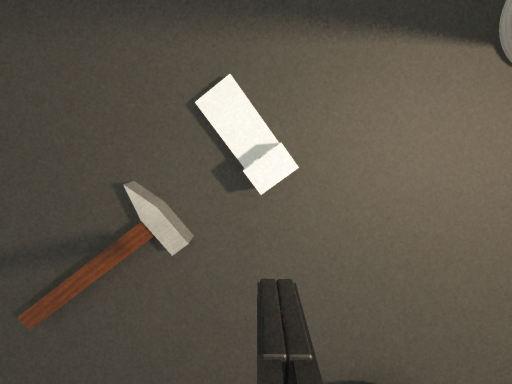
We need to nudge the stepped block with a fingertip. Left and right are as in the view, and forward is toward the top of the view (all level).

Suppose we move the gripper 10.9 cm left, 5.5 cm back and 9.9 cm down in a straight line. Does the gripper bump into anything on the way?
No.
